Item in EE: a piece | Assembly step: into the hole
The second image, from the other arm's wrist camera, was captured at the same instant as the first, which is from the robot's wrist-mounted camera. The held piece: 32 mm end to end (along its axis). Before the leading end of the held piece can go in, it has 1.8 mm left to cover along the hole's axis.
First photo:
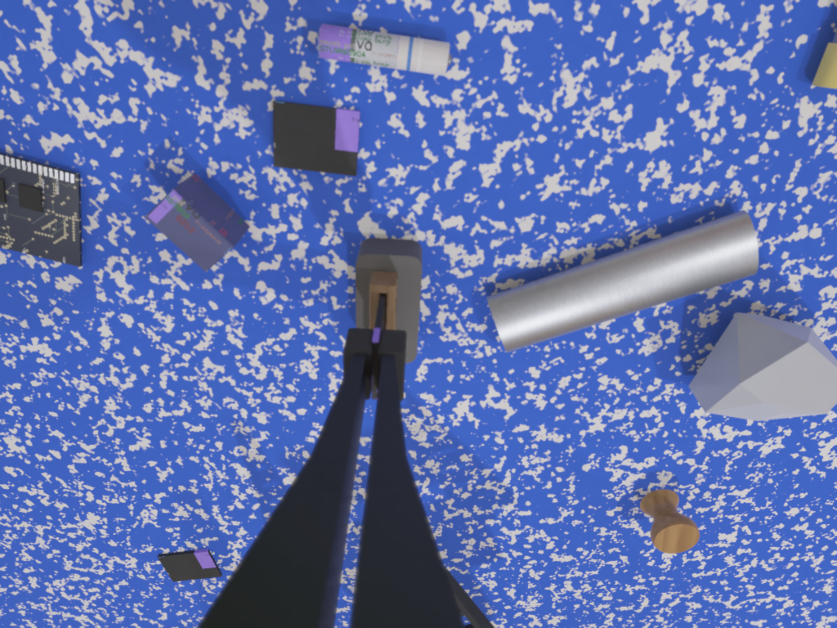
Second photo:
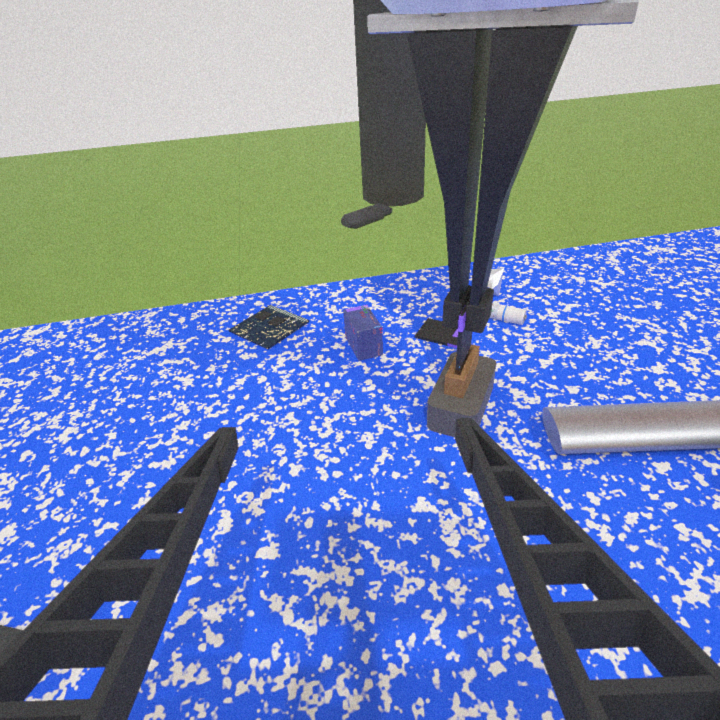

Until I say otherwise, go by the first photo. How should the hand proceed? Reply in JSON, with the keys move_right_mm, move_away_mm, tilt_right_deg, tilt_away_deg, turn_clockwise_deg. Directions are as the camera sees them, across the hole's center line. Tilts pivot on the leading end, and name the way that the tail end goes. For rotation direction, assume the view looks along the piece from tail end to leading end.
{"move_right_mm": 0.0, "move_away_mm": 0.3, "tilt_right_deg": 0, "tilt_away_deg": 0, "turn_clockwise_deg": 0}

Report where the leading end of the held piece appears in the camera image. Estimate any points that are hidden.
[381, 323]

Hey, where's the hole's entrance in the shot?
[382, 321]

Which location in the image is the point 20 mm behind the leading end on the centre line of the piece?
[377, 352]

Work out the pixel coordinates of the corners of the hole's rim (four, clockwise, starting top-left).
[378, 293], [386, 293], [385, 348], [377, 348]

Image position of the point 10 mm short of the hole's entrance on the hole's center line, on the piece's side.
[380, 335]

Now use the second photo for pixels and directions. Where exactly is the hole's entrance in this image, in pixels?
[463, 360]

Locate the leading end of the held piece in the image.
[463, 357]

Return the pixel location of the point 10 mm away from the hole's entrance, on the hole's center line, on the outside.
[464, 344]

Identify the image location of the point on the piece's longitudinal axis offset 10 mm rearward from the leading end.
[464, 341]

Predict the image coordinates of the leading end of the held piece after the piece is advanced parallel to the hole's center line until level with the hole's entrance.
[463, 359]

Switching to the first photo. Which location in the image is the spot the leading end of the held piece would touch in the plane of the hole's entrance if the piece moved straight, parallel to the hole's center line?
[382, 321]
